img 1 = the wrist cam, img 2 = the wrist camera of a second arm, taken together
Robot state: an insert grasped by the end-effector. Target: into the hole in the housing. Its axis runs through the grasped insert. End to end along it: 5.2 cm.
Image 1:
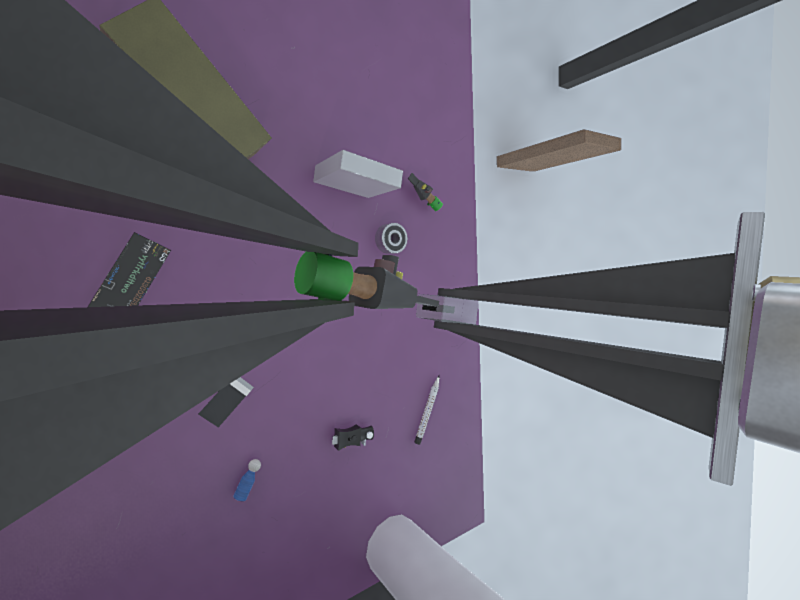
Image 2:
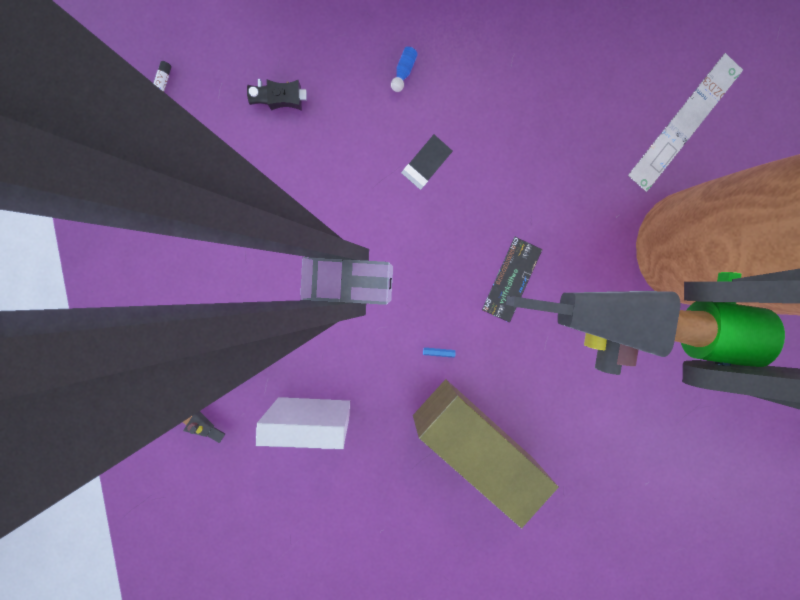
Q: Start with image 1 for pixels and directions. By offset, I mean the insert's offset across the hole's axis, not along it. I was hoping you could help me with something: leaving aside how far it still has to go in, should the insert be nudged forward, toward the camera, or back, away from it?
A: back
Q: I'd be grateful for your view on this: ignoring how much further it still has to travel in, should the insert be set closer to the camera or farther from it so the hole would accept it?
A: farther
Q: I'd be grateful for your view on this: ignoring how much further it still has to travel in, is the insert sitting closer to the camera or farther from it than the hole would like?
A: closer
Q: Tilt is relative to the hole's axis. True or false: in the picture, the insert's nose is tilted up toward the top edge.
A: False
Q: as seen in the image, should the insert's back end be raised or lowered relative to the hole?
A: it should be lowered.
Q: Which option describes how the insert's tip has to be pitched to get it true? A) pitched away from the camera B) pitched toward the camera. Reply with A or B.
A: B
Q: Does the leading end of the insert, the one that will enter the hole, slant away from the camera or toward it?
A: away
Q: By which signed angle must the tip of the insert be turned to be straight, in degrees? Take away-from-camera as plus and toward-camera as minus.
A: -2°
